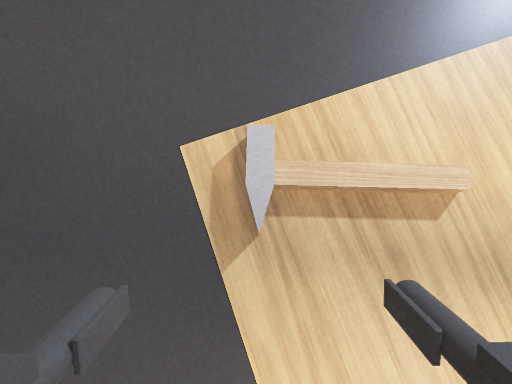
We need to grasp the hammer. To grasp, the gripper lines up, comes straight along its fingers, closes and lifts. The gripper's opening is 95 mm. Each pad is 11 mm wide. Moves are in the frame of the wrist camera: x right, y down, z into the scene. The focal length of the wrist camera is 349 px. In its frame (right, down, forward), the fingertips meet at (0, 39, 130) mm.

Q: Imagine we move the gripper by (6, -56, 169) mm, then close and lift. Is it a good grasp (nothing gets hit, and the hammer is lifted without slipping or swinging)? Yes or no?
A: No

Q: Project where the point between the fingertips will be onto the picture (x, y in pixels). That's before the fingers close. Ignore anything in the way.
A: (262, 171)

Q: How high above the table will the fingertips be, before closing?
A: 6 mm

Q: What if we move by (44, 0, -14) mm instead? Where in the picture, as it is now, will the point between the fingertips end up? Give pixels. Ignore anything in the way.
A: (387, 307)

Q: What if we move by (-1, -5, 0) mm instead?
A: (254, 282)

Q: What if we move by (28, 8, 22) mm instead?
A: (319, 297)
